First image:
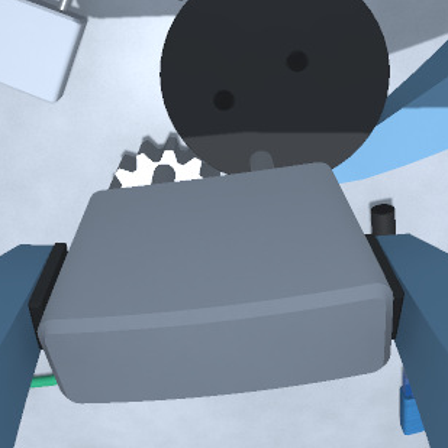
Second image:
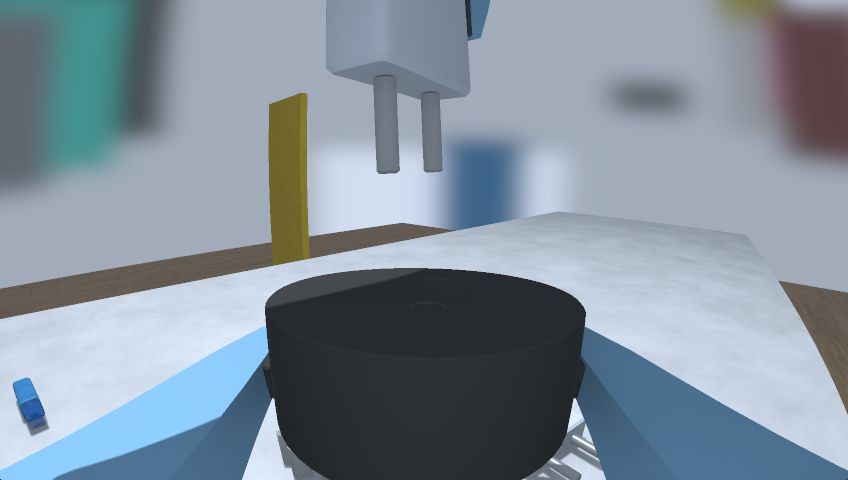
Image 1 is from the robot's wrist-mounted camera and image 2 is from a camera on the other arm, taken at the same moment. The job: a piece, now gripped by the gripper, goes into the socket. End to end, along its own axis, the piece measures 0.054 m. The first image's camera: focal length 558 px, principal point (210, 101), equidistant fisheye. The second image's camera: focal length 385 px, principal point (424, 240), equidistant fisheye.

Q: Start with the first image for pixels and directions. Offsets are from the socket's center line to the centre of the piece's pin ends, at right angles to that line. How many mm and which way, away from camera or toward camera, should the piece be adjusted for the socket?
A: 12.6 mm toward the camera.
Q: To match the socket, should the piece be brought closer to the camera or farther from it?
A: Closer
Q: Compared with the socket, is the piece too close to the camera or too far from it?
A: Too far
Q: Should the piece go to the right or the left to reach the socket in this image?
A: The right
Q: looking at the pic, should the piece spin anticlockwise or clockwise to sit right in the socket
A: anticlockwise
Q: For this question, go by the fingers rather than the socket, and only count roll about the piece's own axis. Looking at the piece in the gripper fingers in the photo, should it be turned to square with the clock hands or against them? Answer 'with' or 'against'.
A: with
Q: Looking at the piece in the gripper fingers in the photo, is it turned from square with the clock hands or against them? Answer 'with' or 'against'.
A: against
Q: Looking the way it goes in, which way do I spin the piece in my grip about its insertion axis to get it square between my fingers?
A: Clockwise
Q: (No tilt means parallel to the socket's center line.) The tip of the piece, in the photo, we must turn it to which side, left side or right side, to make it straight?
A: right
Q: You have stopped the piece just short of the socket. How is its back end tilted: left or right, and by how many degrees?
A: Right, 5°
